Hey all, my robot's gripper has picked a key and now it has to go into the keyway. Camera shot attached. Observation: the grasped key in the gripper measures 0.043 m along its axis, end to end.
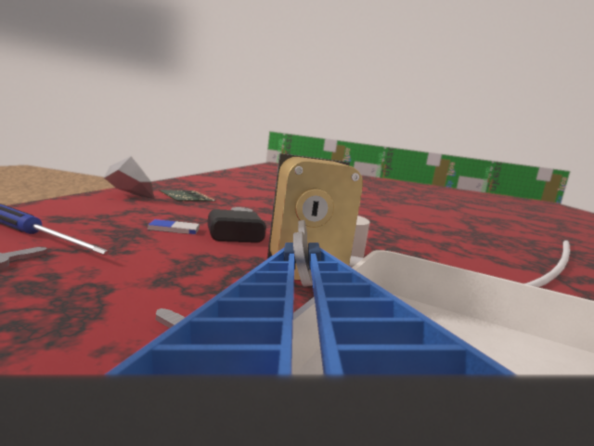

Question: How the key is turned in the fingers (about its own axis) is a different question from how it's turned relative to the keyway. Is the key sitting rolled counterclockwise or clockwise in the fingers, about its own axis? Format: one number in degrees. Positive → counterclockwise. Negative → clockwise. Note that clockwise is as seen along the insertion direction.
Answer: 13
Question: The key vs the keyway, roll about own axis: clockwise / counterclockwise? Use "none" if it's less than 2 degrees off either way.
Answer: Counterclockwise
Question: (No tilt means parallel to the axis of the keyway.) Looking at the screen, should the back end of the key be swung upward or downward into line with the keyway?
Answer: upward
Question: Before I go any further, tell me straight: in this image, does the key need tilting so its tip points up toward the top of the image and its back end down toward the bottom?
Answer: No
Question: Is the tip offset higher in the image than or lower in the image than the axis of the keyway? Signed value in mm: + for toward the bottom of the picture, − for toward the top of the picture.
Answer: 5
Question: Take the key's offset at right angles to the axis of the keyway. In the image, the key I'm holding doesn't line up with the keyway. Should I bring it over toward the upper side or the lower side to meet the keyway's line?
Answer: upper
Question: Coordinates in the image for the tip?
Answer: [302, 222]
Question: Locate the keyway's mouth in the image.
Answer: [315, 208]
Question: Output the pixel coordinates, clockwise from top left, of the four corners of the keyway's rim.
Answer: [313, 200], [319, 201], [316, 216], [311, 215]
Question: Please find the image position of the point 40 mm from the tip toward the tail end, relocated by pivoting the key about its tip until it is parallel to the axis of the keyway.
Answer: [322, 245]
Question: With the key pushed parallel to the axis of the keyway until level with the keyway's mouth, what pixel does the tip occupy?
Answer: [299, 218]
